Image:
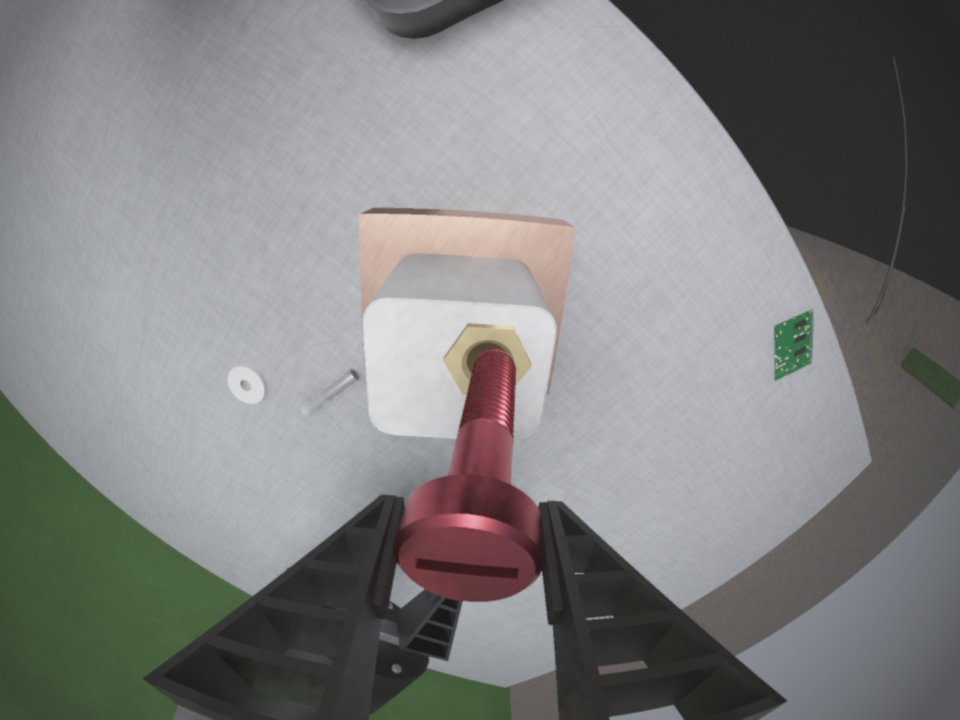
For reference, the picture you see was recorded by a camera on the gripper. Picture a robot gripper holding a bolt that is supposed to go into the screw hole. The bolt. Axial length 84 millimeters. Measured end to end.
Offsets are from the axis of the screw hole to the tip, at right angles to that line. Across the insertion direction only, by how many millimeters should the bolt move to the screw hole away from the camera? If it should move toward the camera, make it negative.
+3.4 mm
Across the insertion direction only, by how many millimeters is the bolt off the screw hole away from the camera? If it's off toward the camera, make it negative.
-3.4 mm
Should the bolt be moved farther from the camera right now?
Yes
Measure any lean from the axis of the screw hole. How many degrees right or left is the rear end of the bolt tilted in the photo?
6° left.
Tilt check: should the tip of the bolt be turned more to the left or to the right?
left
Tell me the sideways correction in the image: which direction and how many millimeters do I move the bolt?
Left, 2.4 mm
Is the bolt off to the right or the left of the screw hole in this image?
The right
